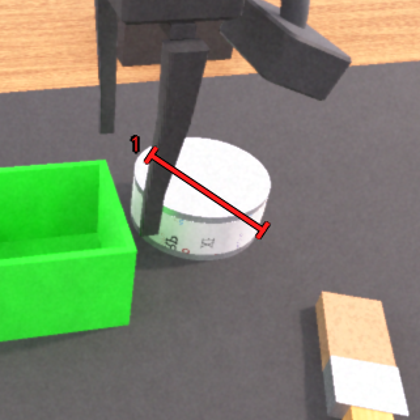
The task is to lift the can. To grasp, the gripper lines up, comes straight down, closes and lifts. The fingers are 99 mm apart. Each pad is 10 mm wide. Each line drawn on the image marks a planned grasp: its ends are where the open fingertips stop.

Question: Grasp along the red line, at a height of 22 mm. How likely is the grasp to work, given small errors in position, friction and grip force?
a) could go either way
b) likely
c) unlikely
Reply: b
